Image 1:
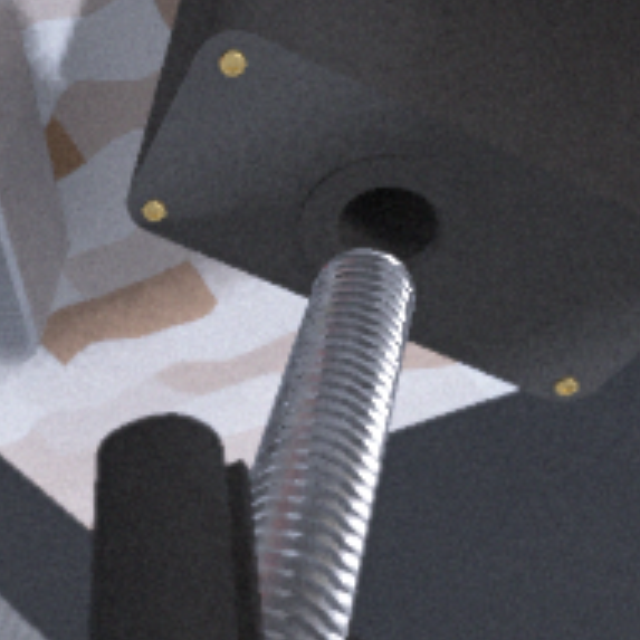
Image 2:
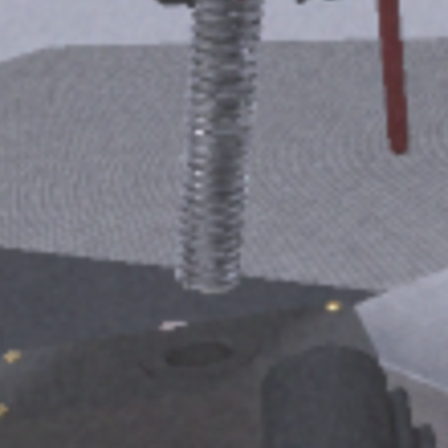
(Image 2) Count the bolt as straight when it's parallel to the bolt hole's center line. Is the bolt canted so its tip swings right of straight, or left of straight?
Left
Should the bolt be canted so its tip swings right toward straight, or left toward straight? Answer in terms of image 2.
Right
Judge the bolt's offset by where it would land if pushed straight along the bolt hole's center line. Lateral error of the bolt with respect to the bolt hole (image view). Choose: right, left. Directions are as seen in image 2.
Right
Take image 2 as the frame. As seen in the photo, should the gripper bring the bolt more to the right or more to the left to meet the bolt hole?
It should bring it more to the left.
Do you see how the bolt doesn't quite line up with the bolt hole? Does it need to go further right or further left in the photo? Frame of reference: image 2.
It needs to go further left.
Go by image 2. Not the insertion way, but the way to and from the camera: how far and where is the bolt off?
2 mm too close to the camera
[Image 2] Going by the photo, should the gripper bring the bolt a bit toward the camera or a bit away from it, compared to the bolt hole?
A bit away from the camera, 2 mm.
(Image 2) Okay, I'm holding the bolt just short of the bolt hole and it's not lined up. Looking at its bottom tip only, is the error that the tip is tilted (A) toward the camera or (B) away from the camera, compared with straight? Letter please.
B
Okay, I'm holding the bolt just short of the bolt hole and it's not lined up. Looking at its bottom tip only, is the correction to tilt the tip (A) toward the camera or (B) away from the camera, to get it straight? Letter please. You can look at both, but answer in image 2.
A
